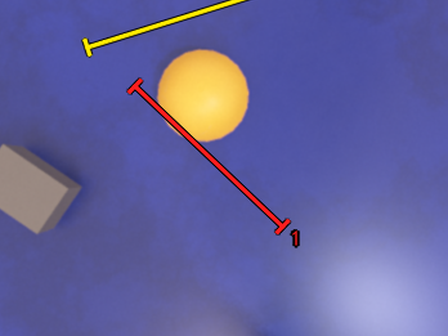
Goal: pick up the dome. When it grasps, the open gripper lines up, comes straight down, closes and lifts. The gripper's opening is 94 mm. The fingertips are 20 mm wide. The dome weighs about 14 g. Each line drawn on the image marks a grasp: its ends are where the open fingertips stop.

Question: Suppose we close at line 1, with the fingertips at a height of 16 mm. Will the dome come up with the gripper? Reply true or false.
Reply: false
